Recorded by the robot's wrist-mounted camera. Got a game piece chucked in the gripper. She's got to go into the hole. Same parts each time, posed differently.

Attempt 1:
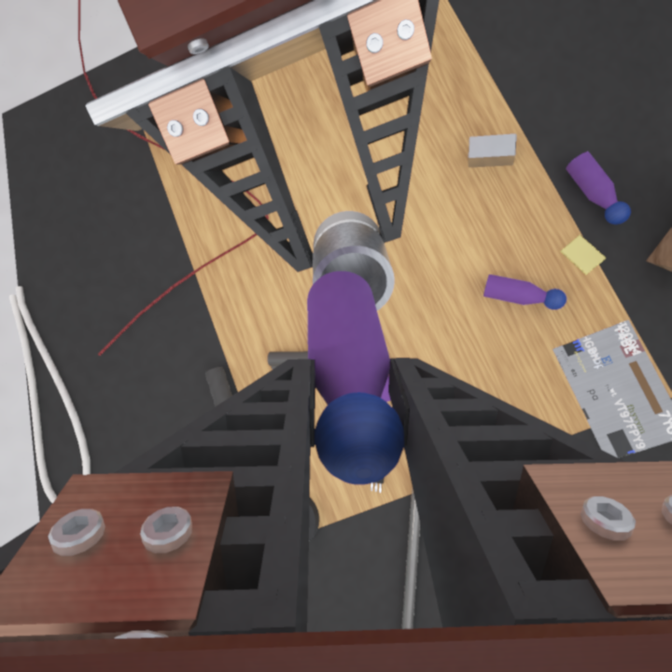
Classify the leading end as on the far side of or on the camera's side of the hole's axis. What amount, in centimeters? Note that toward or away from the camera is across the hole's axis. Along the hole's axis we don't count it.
camera's side, 0.2 cm
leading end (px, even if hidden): [339, 300]
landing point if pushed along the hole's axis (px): [338, 280]
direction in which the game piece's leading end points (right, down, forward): [-0.06, -0.56, 0.83]

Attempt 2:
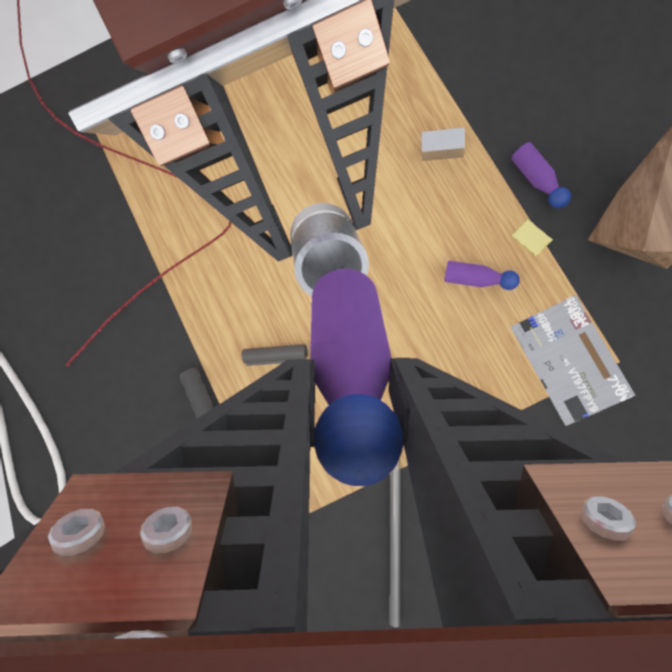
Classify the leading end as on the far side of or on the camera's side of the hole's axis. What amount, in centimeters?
camera's side, 0.4 cm
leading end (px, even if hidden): [344, 297]
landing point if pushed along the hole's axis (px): [332, 256]
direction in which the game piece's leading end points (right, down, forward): [-0.03, -0.58, 0.82]

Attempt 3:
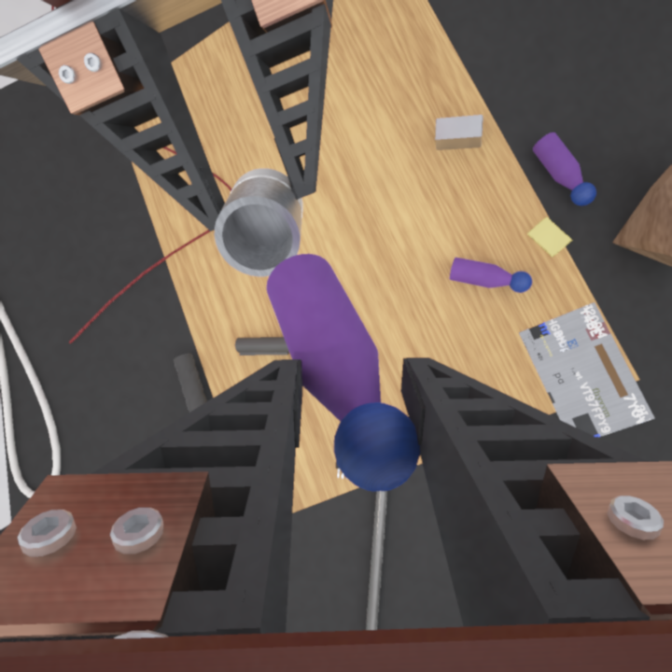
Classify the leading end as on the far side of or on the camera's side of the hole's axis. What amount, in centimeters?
far side, 0.2 cm
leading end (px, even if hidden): [299, 281]
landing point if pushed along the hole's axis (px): [302, 252]
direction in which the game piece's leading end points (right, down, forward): [-0.34, -0.69, 0.64]

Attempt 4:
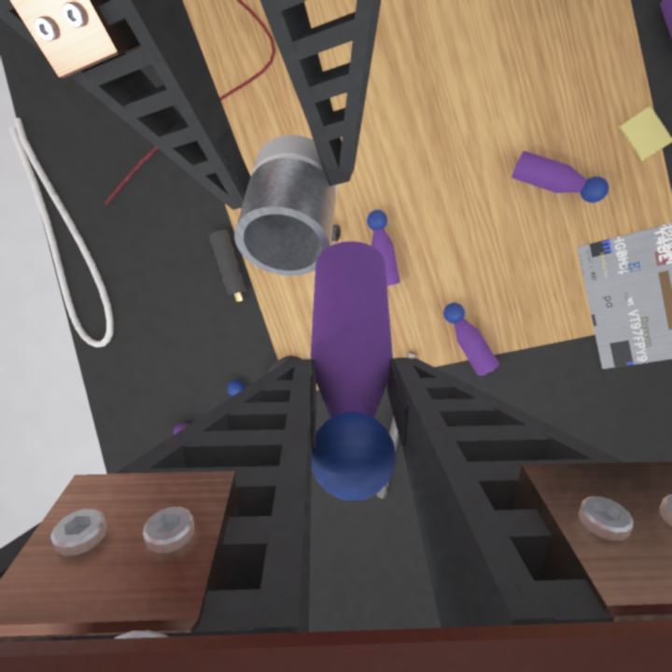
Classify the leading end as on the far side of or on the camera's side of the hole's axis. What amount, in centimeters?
far side, 0.1 cm
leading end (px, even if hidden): [350, 266]
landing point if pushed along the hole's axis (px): [351, 258]
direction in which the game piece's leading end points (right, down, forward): [0.01, -0.80, 0.60]

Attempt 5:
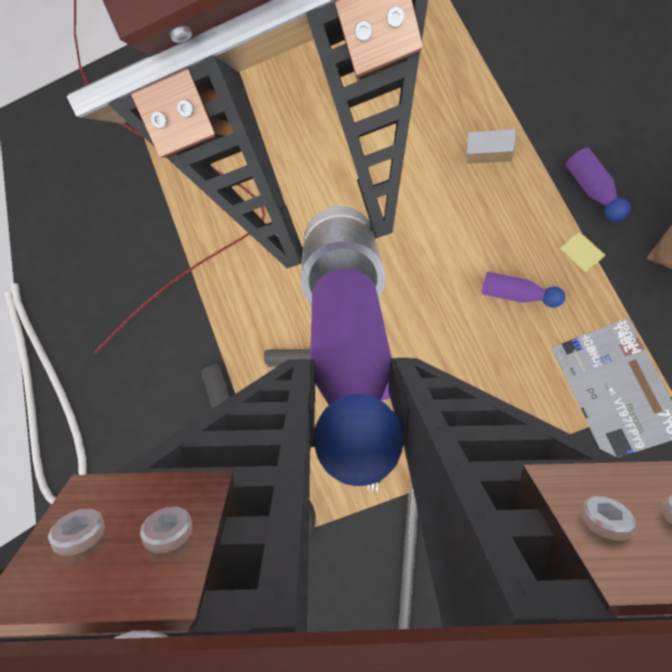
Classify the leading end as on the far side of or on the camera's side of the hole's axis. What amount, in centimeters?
0.0 cm
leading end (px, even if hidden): [344, 297]
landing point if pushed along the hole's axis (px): [343, 282]
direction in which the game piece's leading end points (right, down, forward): [-0.03, -0.58, 0.82]

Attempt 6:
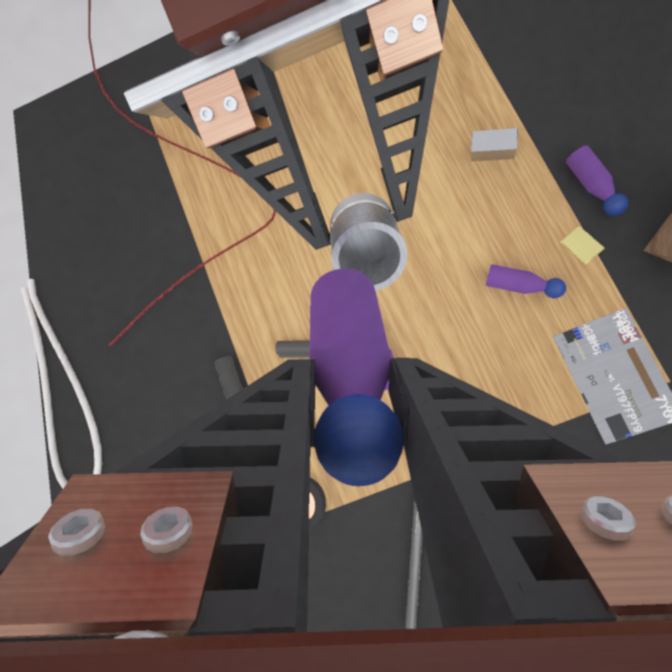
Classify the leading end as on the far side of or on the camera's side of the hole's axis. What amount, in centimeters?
camera's side, 0.2 cm
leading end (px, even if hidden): [343, 297]
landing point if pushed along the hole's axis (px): [339, 256]
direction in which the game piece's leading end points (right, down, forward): [-0.04, -0.58, 0.82]

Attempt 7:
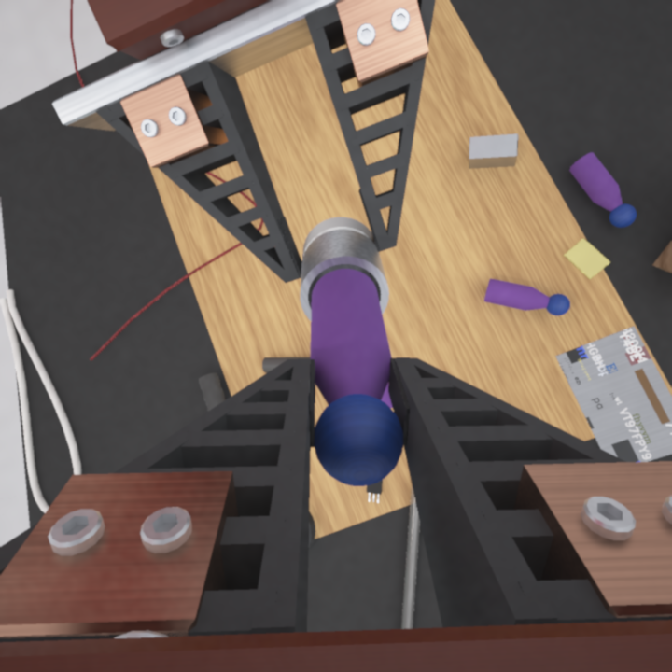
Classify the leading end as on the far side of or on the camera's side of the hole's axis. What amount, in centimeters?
0.0 cm
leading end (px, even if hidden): [344, 297]
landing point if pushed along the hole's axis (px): [344, 297]
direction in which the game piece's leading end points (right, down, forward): [-0.03, -0.58, 0.82]

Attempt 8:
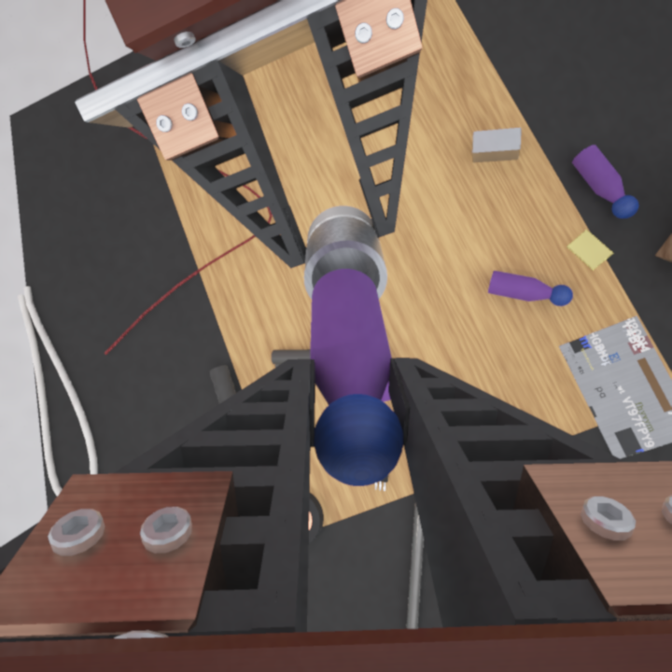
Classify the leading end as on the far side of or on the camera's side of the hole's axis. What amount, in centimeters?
0.0 cm
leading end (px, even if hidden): [344, 297]
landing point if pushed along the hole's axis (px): [343, 279]
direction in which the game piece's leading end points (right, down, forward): [-0.03, -0.58, 0.82]
